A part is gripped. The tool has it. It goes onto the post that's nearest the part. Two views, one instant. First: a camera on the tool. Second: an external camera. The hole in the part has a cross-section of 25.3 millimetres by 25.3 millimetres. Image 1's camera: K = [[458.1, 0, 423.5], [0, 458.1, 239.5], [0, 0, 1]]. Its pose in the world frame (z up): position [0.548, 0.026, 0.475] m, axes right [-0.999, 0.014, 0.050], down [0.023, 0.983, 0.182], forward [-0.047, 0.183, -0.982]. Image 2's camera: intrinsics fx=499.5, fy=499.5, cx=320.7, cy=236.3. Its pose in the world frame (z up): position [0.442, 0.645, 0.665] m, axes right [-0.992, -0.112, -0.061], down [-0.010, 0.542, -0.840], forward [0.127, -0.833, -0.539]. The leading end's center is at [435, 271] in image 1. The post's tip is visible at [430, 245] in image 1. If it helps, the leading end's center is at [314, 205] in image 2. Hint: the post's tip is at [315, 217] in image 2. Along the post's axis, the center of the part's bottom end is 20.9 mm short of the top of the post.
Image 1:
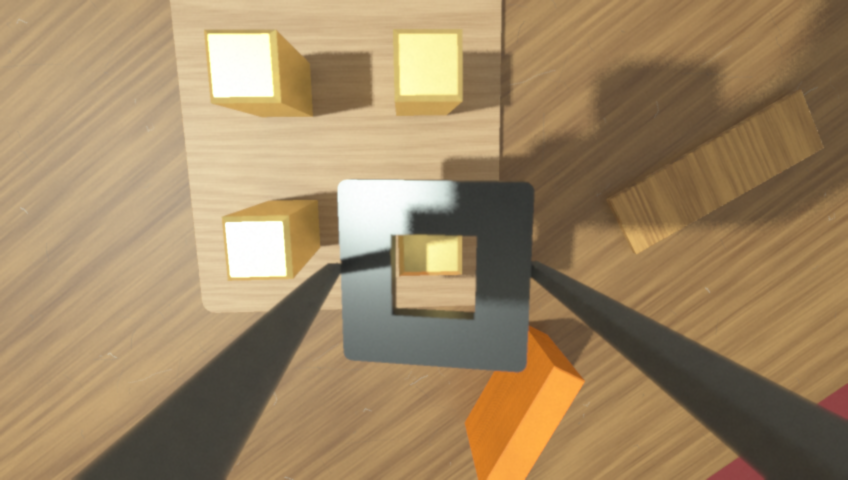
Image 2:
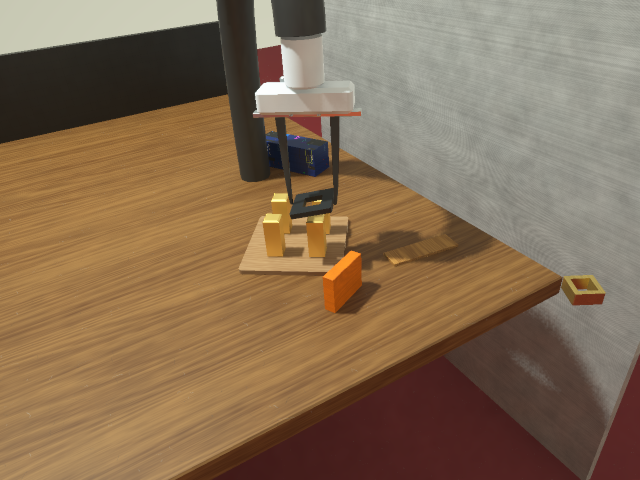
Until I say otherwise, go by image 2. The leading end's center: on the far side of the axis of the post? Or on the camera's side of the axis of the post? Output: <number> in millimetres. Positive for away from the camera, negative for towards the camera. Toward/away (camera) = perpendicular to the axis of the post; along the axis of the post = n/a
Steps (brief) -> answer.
Leading end at [314, 205], post at [315, 217]
Gap along the axis ≈ 20.9 mm
Pushed straight on, it lands at [315, 218]
Its miss has a component of 1.5 px towards the camera
Scale that way ≈ 0.37 px/mm
Offset = 1.5 / 0.37 = 4.1 mm
So: -4.1

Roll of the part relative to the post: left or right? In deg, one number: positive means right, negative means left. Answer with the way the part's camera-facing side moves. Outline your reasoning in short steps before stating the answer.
Across its leading end, its midline runs from [294, 209] to [334, 202]
Matched to the post, that would run from [294, 209] to [334, 201]
So it's rolled about 1° left
So: -1

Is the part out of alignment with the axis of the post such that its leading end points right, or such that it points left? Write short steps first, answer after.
Leading end at [314, 205]
10 mm back along its center line: [312, 199]
If it were straight, that would be at [313, 199]
The difference has a component of 1.5 px left
At about 0.75 px/mm, that's 1.5 / 0.75 = 2.0 mm
Its rear end leans asin(2.0 / 10) = 12° that way, so its leading end points right
So: Right
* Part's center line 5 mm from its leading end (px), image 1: [433, 275]
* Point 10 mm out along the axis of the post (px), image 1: [432, 251]
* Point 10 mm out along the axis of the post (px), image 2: [314, 211]
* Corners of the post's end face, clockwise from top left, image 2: [309, 213], [322, 213], [321, 221], [307, 220]
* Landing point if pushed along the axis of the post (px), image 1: [431, 256]

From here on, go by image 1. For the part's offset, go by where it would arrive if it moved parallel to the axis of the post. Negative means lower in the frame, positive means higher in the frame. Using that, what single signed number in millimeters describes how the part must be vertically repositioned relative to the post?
+4.0 mm
